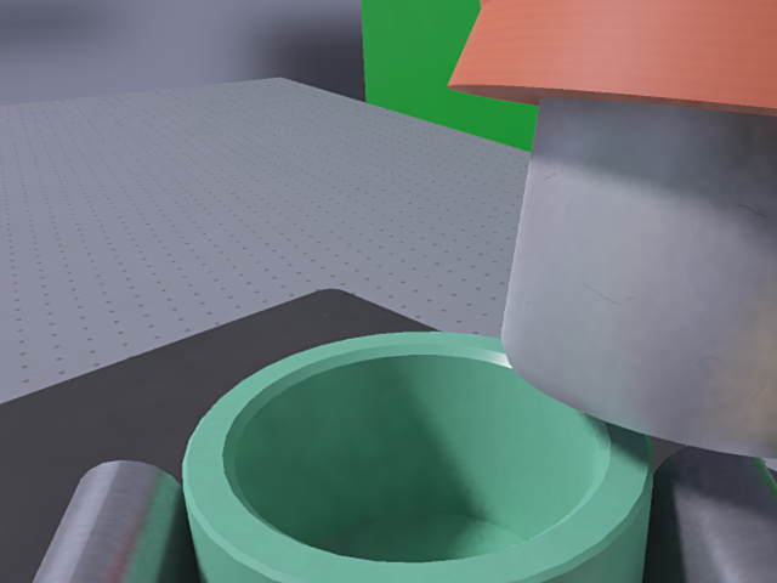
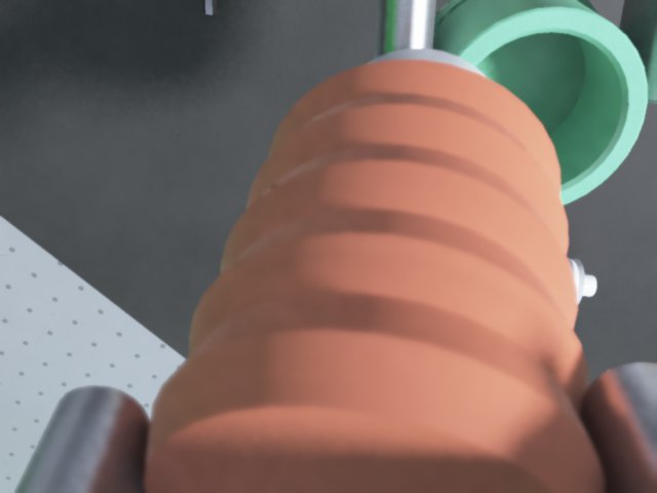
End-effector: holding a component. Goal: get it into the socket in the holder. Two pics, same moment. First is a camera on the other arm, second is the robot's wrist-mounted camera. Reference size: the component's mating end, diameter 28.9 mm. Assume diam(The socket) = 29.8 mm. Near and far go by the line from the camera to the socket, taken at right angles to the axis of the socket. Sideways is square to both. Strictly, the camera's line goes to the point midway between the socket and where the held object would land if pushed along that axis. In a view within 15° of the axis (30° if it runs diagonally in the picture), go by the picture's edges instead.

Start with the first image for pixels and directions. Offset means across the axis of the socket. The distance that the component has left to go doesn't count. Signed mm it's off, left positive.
-20.9 mm
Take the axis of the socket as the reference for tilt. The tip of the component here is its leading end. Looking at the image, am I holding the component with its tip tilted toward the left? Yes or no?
Yes
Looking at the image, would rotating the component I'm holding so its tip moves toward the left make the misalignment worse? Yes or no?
Yes
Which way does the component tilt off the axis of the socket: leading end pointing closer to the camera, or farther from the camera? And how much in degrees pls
Closer, 12°
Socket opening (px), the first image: (413, 428)
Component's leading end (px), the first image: (677, 383)
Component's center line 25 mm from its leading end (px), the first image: (751, 59)
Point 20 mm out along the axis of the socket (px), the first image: (404, 194)
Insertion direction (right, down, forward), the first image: [0.05, 0.92, 0.40]
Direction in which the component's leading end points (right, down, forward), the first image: [-0.12, 0.96, 0.24]
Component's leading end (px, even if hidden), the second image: (417, 125)
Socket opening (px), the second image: (536, 120)
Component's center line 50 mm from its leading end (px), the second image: (384, 347)
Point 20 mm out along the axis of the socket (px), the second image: (572, 168)
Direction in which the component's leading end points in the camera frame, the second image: [0.19, -0.66, 0.73]
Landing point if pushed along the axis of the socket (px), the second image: (415, 118)
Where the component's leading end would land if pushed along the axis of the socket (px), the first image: (673, 419)
